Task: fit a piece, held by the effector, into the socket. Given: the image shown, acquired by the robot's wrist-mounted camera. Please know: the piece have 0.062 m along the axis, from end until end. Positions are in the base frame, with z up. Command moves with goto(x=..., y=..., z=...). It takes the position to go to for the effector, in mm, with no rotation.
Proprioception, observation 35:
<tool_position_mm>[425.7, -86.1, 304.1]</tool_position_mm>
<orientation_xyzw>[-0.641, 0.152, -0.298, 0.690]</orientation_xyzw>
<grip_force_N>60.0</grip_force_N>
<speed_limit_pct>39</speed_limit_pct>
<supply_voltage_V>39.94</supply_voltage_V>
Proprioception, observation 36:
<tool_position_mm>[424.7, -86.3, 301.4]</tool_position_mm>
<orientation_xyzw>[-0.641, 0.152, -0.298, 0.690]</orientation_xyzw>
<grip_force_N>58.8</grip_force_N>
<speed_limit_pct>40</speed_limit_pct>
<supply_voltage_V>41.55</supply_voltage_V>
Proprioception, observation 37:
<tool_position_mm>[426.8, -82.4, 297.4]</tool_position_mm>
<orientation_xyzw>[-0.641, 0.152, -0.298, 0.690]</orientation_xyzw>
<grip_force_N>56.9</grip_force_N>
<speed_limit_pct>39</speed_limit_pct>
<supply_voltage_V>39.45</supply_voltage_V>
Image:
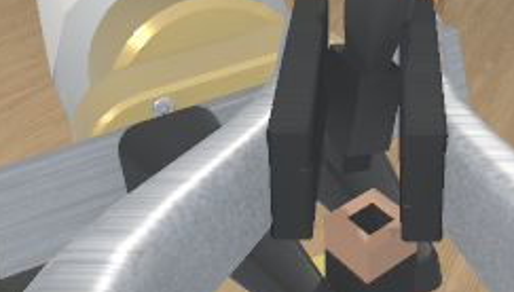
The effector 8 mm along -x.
goto(x=418.8, y=-82.4, z=297.4)

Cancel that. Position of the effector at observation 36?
[424.7, -86.3, 301.4]
